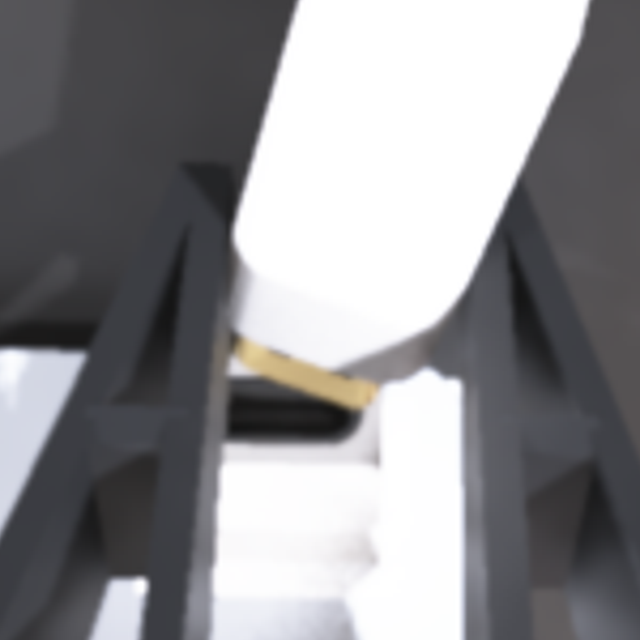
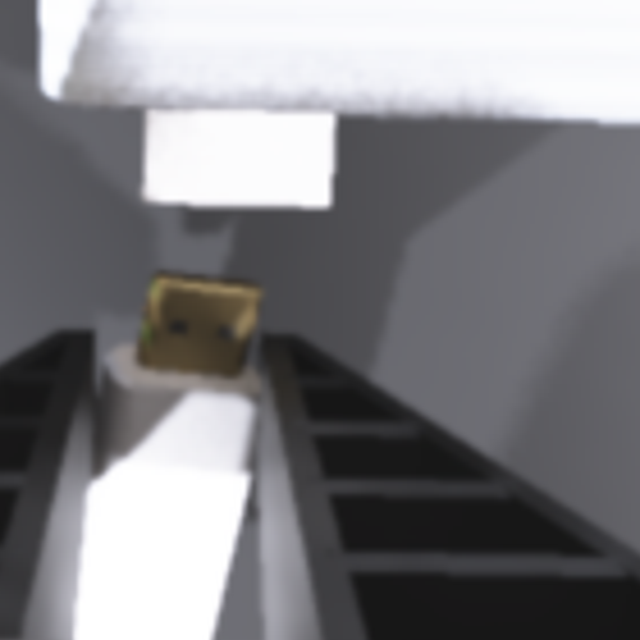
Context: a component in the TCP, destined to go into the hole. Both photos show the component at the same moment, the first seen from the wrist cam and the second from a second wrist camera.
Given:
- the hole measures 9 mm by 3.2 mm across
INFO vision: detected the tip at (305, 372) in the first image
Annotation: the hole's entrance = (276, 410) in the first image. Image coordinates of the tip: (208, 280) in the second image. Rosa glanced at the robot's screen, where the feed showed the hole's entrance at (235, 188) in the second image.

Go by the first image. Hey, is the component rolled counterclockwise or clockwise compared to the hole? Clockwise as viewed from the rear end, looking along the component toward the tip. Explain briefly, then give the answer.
Across its tip, its midline runs from (236, 347) to (375, 396)
Matched to the hole, that would run from (233, 363) to (377, 380)
So it's rolled about 14° clockwise
Answer: clockwise
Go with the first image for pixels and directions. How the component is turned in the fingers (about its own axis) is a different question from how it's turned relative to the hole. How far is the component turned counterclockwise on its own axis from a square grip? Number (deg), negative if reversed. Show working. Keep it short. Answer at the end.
Across its tip, its midline runs from (236, 347) to (375, 396)
Square in the fingers, that would run from (233, 363) to (377, 380)
So it's rolled about 14° clockwise
Answer: -14
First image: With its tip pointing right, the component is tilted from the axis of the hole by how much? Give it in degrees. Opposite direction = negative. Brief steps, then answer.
Tip at (305, 372)
30 mm back along its center line: (431, 29)
If it were straight, that would be at (305, 19)
The difference has a component of 126.4 px right
At about 22.52 px/mm, that's 126.4 / 22.52 = 5.6 mm
Its rear end leans asin(5.6 / 30) = 11° that way, so its tip points left
Answer: -11
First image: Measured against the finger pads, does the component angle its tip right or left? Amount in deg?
11 deg left
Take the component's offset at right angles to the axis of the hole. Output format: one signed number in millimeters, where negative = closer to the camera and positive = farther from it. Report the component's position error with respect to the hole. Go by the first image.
-1.3
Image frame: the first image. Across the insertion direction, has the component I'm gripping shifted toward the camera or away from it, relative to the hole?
It has shifted toward the camera.
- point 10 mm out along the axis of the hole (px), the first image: (274, 318)
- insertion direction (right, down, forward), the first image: [-0.03, 0.71, 0.70]
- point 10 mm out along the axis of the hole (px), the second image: (231, 321)
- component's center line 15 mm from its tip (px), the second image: (165, 467)
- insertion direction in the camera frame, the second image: [0.02, -0.94, -0.35]
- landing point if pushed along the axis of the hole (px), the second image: (210, 193)
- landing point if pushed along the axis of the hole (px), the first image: (305, 430)
